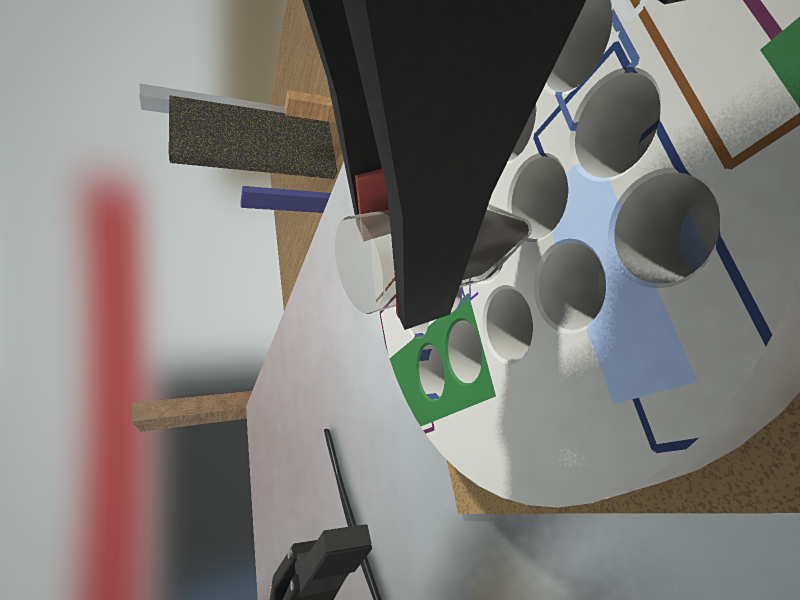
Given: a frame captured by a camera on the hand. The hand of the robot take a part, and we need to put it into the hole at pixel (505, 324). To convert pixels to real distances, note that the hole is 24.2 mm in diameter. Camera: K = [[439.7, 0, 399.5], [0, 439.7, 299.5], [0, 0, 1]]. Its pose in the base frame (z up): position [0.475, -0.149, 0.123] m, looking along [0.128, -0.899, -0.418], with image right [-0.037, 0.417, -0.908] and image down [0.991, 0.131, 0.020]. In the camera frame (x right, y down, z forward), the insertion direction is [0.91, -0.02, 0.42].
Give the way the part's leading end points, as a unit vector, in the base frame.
[-0.20, -0.14, -0.97]
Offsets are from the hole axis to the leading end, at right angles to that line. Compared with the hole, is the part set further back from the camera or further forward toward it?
Further forward
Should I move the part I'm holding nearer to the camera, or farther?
I should move it farther.
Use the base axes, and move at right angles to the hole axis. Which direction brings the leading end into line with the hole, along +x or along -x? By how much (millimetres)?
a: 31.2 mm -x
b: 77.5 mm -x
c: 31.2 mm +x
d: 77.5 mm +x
c
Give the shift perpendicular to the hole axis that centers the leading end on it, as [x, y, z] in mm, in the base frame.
[31.2, -8.0, 0.0]
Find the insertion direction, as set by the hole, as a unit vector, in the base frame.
[0.00, 0.00, -1.00]
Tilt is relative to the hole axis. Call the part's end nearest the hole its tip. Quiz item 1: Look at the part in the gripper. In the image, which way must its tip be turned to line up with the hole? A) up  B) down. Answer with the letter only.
B
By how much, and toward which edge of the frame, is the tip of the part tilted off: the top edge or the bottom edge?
12° toward the top edge
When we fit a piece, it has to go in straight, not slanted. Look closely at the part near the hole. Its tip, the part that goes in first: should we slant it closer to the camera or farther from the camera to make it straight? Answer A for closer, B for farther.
A
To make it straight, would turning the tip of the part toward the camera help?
Yes
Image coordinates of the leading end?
[524, 228]
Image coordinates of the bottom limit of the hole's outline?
[505, 360]
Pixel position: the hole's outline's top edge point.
[506, 288]
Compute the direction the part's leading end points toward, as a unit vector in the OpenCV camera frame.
[0.83, -0.24, 0.50]
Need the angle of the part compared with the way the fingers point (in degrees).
73°
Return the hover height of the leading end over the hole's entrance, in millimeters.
1.9 mm
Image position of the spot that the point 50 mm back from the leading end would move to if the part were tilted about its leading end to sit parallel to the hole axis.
[370, 219]
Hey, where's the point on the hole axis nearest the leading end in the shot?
[500, 324]
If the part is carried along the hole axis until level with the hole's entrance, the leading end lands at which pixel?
[529, 229]
